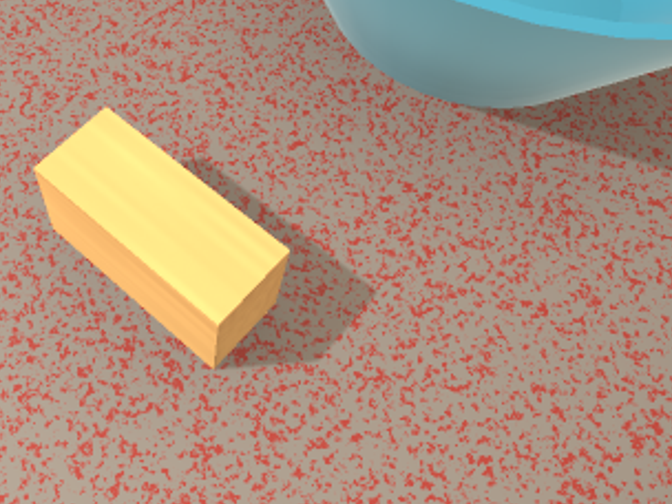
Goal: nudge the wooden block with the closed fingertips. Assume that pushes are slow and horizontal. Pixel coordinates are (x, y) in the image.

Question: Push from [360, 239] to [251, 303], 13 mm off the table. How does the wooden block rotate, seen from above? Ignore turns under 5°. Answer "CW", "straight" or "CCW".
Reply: CW

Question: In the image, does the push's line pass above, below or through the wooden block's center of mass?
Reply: Below it

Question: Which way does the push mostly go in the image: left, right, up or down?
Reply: left
